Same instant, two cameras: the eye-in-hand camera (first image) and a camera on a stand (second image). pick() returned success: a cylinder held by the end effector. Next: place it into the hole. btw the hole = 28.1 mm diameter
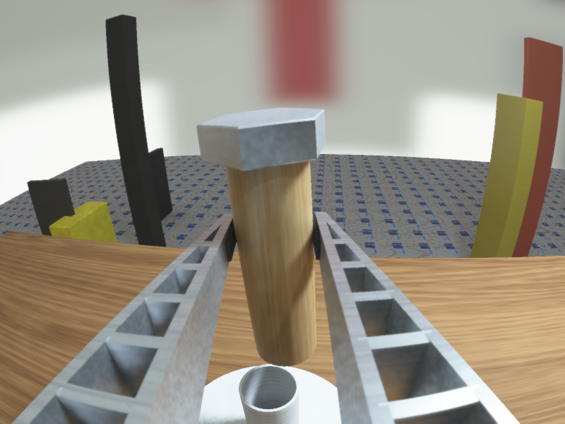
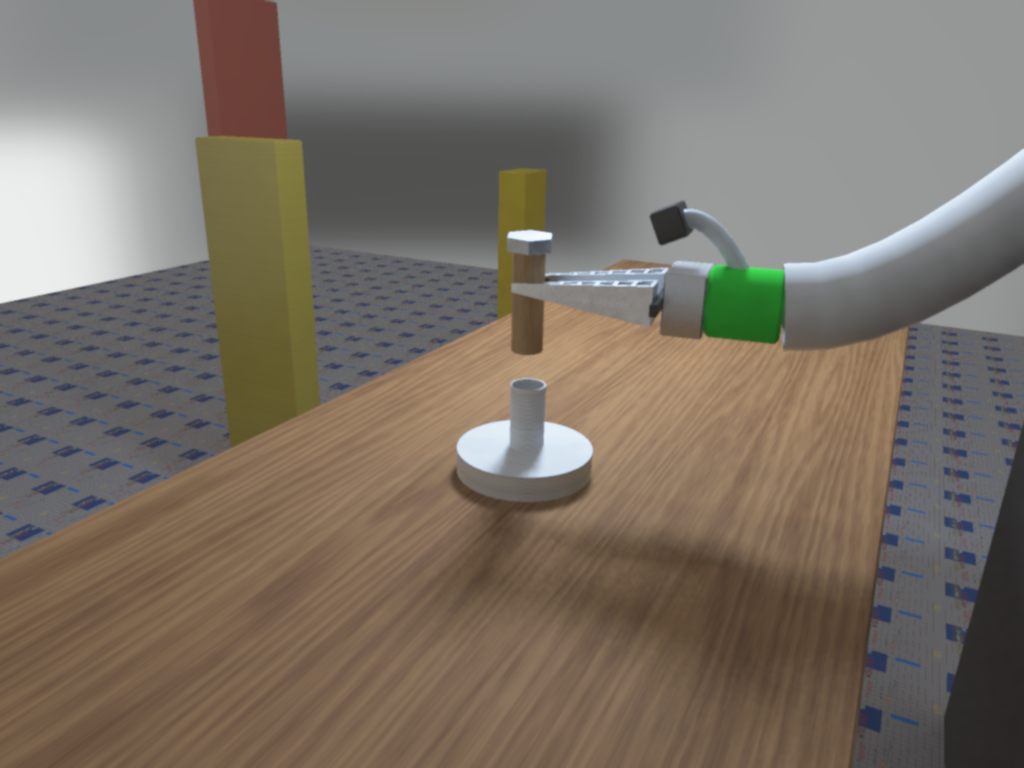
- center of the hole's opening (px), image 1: [268, 386]
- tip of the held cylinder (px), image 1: [286, 343]
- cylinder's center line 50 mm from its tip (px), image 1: [276, 252]
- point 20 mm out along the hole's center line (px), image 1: [266, 363]
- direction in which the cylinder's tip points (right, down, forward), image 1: [0.08, 0.91, 0.41]
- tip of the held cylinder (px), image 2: [526, 349]
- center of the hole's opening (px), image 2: [528, 384]
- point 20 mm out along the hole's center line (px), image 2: [528, 362]
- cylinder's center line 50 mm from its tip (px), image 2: [528, 294]
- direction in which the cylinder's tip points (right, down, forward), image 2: [-0.02, 0.92, 0.39]
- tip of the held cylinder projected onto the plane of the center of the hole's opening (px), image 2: [526, 380]
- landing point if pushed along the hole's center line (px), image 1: [287, 378]
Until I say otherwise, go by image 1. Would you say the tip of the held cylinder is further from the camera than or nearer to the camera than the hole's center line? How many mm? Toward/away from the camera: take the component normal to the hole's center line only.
further, 4.5 mm
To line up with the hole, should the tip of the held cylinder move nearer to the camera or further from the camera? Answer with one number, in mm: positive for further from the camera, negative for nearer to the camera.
-4.5
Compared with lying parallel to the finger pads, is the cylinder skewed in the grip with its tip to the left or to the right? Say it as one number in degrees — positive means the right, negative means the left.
3
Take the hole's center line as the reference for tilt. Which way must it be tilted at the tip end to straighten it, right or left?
left
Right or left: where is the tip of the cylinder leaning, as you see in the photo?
right
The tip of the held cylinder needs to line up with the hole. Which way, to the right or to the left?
left
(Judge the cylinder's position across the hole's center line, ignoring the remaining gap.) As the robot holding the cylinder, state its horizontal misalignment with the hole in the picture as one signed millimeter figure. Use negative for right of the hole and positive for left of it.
-9.9 mm
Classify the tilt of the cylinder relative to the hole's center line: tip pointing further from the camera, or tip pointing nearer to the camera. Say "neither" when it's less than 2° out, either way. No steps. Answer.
neither
